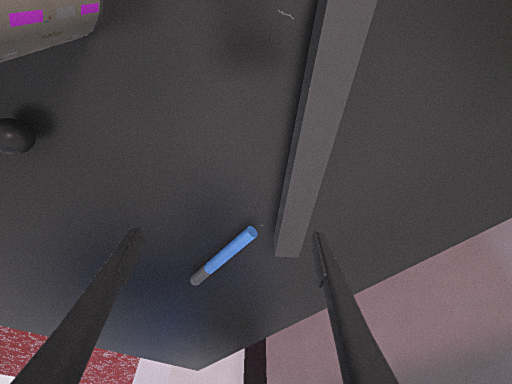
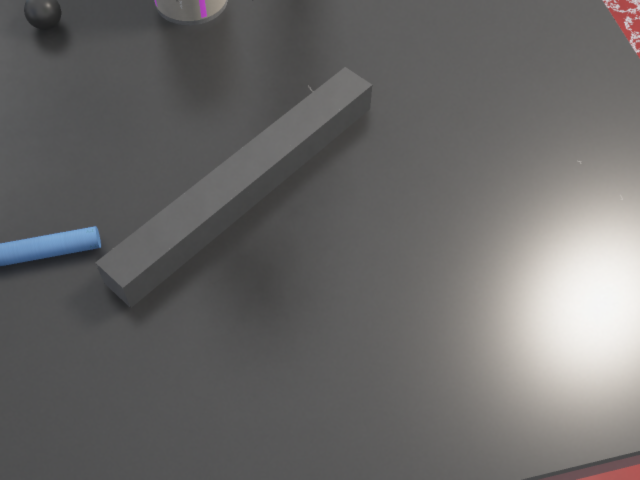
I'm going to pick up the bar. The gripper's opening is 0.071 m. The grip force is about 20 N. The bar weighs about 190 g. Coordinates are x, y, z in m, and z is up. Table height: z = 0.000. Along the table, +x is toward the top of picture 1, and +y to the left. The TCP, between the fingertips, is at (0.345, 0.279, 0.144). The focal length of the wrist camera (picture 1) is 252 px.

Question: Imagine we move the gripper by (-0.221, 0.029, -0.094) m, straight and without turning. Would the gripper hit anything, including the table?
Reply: No.

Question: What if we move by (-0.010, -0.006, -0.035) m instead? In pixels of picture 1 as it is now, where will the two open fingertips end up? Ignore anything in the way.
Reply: (181, 197) and (309, 200)

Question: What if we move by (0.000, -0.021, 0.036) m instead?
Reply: (170, 324) and (398, 328)

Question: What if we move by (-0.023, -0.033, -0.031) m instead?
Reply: (230, 219) and (354, 222)
